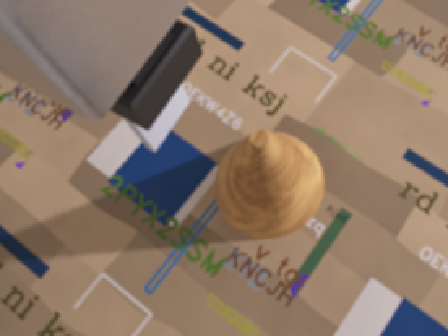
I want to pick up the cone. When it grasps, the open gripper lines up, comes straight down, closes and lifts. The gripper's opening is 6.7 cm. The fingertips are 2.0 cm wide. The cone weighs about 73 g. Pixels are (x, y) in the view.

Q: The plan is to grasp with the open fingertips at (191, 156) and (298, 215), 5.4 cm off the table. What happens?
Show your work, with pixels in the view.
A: Way in: clear.
The fingers overlap it by 1.6 cm from their tips.
They meet a corner or a slope.
That's too steep for friction to hold.
Answer: It slips out as the fingers close.
